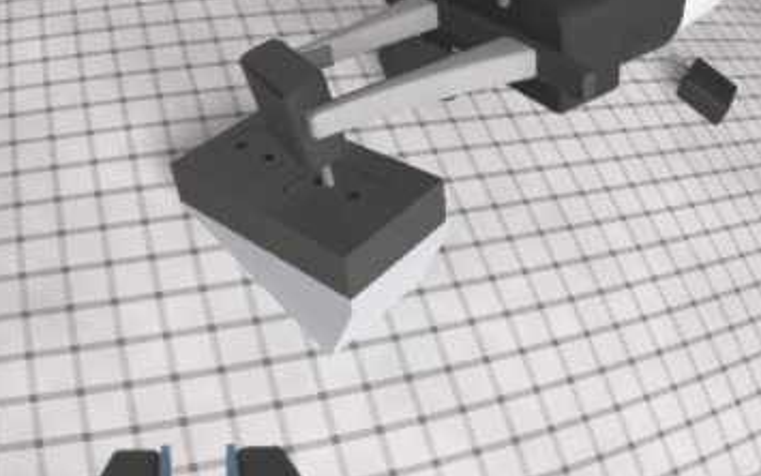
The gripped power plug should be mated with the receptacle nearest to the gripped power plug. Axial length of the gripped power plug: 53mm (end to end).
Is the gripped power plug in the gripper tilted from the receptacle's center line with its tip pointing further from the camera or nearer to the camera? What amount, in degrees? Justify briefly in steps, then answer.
If it were straight, the gripped power plug would be seen about 57° from end-on
It's seen about 50° from end-on
Its rear end leans 57 - 50 = 7° nearer to the camera, so its tip points further from the camera
Final answer: 7° further
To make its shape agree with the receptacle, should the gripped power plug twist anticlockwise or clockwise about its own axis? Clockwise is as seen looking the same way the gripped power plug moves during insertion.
Anticlockwise
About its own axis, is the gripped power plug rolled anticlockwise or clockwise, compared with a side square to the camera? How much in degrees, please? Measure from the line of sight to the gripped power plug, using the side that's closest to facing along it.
17° anticlockwise
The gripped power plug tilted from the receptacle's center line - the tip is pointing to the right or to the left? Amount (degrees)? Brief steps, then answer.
Tip at (318, 172)
50 mm back along its center line: (281, 71)
If it were straight, that would be at (297, 59)
The difference has a component of 18.4 px to the left
At about 2.77 px/mm, that's 18.4 / 2.77 = 6.6 mm
Its rear end leans asin(6.6 / 50) = 8° that way, so its tip points to the right
Final answer: 8° right
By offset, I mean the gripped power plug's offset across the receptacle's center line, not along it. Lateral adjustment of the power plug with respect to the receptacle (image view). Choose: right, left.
Right
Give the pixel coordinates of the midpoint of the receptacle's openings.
(335, 187)
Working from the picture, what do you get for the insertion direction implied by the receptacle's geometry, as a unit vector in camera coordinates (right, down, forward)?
[0.23, 0.78, 0.59]
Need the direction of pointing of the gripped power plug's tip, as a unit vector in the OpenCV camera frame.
[0.36, 0.67, 0.64]
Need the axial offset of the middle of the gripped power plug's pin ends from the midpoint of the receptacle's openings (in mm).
8.9
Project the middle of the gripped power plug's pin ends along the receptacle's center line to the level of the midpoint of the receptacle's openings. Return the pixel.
(321, 190)
